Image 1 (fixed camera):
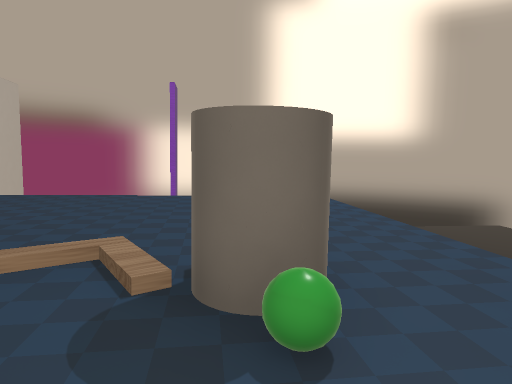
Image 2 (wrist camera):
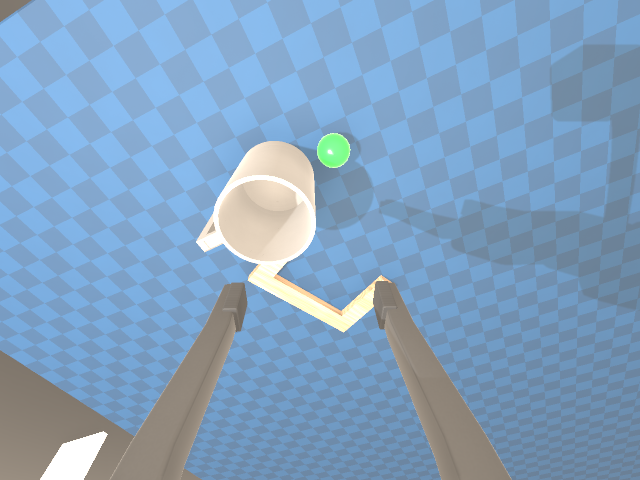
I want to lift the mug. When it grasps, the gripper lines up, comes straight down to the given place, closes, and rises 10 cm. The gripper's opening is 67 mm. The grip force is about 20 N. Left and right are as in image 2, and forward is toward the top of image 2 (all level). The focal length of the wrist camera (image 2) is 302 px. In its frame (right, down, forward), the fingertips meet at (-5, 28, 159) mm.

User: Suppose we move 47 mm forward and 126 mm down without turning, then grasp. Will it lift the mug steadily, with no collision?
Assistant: No
